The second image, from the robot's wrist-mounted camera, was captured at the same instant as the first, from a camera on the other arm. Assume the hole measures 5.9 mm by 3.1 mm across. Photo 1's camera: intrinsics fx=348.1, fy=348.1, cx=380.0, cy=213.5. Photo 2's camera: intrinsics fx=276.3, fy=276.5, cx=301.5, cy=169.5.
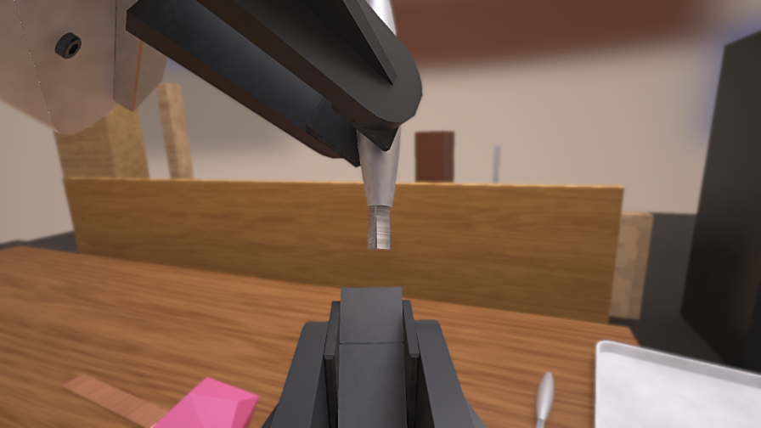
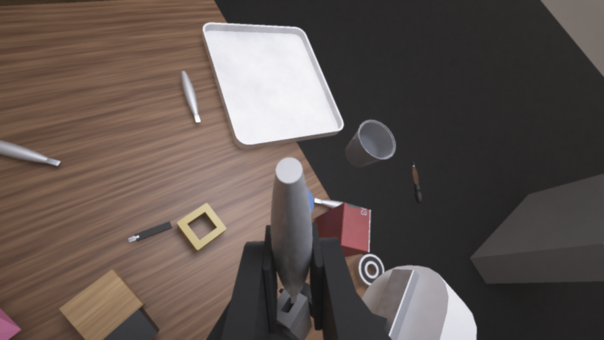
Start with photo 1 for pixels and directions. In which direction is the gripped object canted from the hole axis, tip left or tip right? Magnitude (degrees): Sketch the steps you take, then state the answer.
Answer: Tip at [380, 249]
50 mm back along its center line: [377, 59]
If it were straight, that would be at [377, 72]
The difference has a component of 0.5 px right
At about 3.72 px/mm, that's 0.5 / 3.72 = 0.1 mm
Its rear end leans asin(0.1 / 50) = 0° that way
Final answer: 0 degrees

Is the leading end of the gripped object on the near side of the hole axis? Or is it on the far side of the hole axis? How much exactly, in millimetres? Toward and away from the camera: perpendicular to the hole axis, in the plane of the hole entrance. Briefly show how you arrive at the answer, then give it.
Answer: Photo 1: tip at [380, 249], hole at [371, 290]
Photo 2: tip at [294, 296], hole at [288, 305]
Let g be the gap along the axis, d the offset away from photo 1's camera, and s the offset to the right in photo 1
s ≈ 2.2 mm
In photo 1 it looks 9.0 mm out along the axis: 0.99 g - 0.13 d = 9.0
In photo 2 it looks 2.1 mm out along the axis: 0.31 g + 0.77 d + 0.55 s = 2.1
Solving: g = 8.8 mm, d = -2.4 mm
Final answer: 2.4 mm to the near side

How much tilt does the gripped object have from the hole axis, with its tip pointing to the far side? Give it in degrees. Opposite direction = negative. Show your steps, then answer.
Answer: Tip at [380, 249]
50 mm back along its center line: [377, 59]
If it were straight, that would be at [377, 72]
The difference has a component of 12.8 px to the near side
At about 2.74 px/mm, that's 12.8 / 2.74 = 4.7 mm
Its rear end leans asin(4.7 / 50) = 5° that way, so its tip points to the far side
Final answer: 5

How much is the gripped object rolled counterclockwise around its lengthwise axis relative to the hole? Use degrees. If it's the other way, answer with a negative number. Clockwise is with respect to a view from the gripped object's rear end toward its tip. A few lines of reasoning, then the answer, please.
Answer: Across its tip, its midline runs from [370, 248] to [390, 250]
Matched to the hole, that would run from [369, 249] to [392, 249]
So it's rolled about 32° counterclockwise
Final answer: 32

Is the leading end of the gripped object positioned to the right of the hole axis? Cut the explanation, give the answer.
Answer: yes

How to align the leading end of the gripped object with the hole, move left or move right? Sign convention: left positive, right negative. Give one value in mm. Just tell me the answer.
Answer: 2.2
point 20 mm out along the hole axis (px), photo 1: [370, 207]
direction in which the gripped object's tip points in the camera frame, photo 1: [0.01, 0.97, -0.25]
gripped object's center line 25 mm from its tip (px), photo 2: [293, 272]
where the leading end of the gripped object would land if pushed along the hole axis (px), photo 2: [296, 303]
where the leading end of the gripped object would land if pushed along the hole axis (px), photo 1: [381, 289]

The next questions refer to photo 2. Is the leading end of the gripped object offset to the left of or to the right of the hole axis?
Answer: right

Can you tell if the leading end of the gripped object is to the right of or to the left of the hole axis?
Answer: right
